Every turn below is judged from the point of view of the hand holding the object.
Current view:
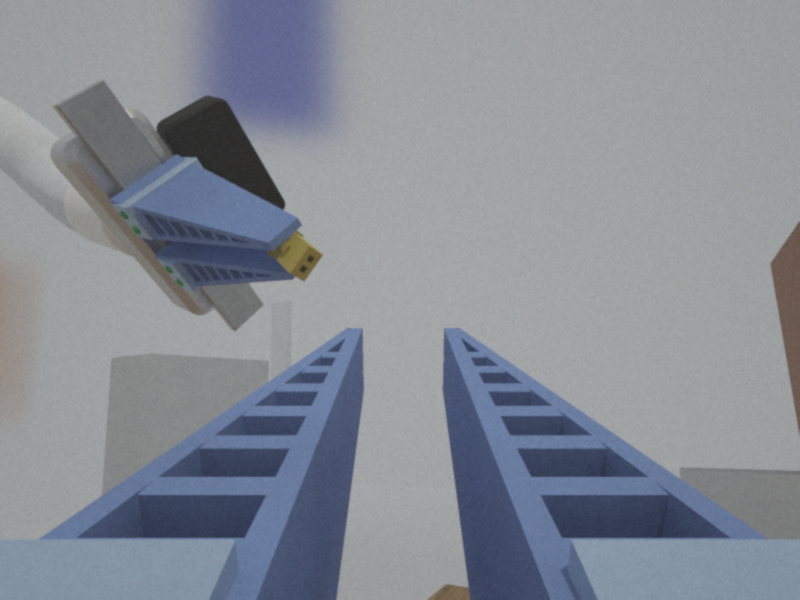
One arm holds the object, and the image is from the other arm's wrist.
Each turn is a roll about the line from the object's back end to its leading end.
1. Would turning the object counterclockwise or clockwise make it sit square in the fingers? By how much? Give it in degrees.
Counterclockwise, 24°
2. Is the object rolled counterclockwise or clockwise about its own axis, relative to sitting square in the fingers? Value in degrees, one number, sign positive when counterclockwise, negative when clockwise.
-24
